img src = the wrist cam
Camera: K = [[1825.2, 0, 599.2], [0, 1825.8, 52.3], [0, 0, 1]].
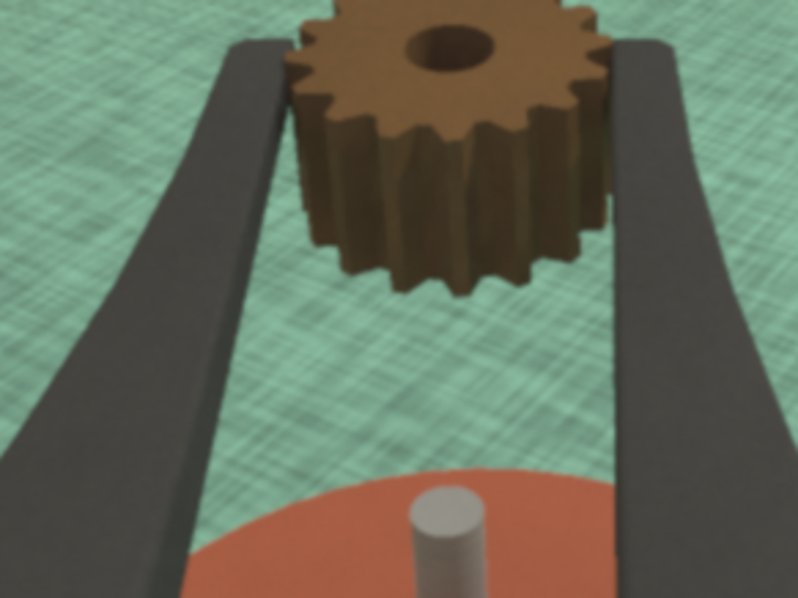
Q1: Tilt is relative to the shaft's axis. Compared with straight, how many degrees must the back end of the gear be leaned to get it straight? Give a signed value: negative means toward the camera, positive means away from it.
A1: +4°
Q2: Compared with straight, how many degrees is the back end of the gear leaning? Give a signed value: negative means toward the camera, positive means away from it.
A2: -4°
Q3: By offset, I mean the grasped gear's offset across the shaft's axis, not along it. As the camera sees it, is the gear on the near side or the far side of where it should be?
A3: the near side
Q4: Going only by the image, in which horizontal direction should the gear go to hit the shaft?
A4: Leftward
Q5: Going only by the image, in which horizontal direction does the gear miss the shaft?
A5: Rightward
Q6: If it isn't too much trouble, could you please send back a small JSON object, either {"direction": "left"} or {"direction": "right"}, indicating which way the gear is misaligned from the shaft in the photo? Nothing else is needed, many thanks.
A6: {"direction": "right"}
